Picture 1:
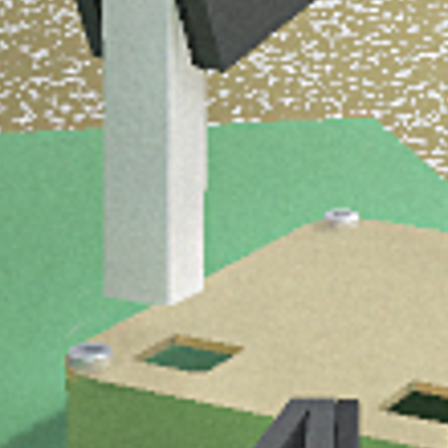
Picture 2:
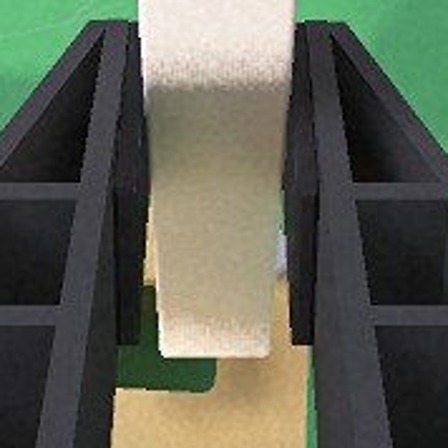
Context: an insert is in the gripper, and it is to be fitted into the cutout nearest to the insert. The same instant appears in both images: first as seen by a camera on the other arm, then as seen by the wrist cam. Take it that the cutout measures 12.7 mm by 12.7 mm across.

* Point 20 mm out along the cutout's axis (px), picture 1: [186, 224]
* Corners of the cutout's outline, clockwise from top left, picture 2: [107, 276], [222, 283], [214, 393], [94, 386]
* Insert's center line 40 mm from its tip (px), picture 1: [155, 23]
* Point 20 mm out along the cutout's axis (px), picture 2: [155, 248]
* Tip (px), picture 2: [215, 305]
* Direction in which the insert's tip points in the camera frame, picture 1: [-0.05, 0.96, 0.28]
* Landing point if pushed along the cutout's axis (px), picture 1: [154, 346]
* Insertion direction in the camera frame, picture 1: [-0.04, 0.95, 0.32]

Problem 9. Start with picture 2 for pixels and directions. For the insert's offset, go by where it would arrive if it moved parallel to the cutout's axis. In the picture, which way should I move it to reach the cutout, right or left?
left

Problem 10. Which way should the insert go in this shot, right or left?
It should go left.
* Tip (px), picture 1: [153, 291]
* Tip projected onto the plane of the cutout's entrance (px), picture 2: [215, 339]
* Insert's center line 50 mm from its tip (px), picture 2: [217, 58]
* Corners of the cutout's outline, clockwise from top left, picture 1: [128, 359], [174, 333], [247, 347], [203, 374]

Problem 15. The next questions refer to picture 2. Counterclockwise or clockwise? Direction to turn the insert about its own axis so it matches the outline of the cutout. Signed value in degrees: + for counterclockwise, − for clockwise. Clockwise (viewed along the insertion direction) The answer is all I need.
-4

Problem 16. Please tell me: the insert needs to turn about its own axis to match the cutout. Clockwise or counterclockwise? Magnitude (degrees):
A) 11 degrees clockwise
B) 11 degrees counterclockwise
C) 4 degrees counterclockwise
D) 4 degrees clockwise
D
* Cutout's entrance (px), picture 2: [159, 334]

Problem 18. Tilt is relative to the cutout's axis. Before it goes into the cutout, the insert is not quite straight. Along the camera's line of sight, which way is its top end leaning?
Toward the camera
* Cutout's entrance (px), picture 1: [188, 353]

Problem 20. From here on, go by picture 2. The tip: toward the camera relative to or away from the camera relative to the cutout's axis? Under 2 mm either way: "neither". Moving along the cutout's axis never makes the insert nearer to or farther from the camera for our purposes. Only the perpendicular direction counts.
neither

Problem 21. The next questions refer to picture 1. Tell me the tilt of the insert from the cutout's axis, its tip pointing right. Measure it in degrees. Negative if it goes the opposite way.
-1

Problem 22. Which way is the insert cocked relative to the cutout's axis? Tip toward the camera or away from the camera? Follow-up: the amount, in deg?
Toward, 2 degrees

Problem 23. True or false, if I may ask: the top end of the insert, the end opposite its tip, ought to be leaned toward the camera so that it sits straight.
True
